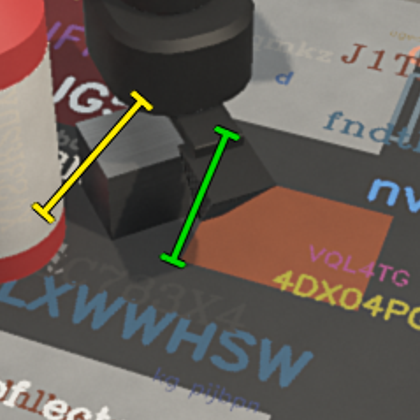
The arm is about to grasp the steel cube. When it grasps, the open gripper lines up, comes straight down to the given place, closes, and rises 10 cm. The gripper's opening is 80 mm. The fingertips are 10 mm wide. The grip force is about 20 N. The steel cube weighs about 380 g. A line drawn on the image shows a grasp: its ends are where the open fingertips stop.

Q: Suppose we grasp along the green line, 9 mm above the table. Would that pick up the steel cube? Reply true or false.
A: false
